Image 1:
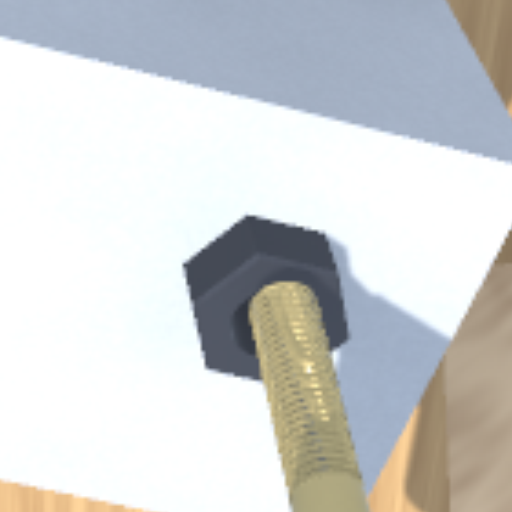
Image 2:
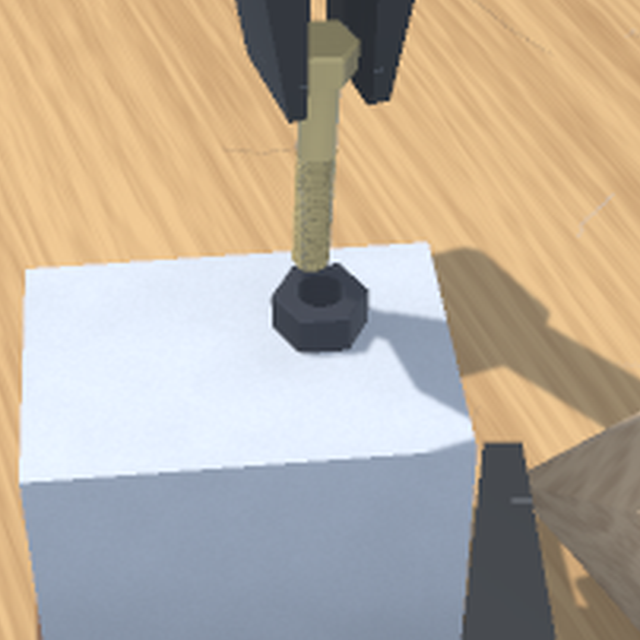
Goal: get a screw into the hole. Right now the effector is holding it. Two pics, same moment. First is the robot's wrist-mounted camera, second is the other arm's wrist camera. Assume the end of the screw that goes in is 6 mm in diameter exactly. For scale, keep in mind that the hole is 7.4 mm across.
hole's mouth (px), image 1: [271, 324]
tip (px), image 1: [283, 305]
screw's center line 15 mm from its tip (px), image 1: [310, 426]
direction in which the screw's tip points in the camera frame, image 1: [0.00, -0.65, 0.76]
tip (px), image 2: [310, 258]
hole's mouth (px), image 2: [320, 290]
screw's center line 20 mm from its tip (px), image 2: [315, 164]
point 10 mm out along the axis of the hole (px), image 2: [320, 241]
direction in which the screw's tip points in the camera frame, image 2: [-0.02, 0.71, 0.70]
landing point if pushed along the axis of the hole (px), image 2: [310, 274]
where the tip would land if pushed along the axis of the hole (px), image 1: [277, 285]

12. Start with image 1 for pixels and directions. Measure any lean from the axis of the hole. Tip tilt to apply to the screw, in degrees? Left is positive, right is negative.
+2°

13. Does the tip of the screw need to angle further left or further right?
Further left

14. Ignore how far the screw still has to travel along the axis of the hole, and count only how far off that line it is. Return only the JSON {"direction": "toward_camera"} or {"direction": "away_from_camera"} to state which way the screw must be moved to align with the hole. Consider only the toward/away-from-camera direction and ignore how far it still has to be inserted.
{"direction": "away_from_camera"}

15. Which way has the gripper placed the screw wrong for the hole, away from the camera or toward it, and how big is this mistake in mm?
Toward the camera, 3.9 mm.

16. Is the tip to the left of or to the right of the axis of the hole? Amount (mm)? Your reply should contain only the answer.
1.4 mm right

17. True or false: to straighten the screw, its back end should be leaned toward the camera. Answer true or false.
true

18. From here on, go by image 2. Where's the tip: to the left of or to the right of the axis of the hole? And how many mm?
1.5 mm left
